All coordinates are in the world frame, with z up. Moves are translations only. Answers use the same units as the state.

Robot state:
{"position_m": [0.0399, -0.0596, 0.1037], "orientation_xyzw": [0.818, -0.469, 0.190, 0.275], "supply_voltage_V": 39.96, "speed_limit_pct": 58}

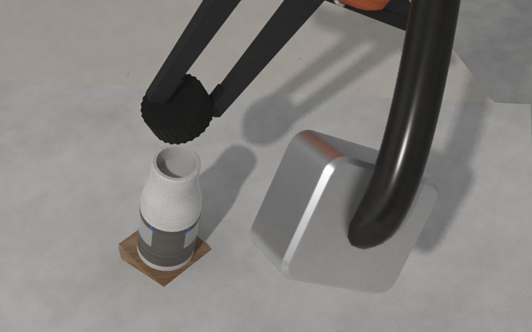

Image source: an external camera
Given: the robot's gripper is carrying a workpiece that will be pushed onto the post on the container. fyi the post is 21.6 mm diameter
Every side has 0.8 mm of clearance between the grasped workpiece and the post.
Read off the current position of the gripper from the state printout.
[0.0399, -0.0596, 0.1037]

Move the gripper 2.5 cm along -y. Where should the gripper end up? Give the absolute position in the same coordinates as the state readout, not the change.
[0.0399, -0.0846, 0.1037]

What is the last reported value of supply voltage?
39.96 V
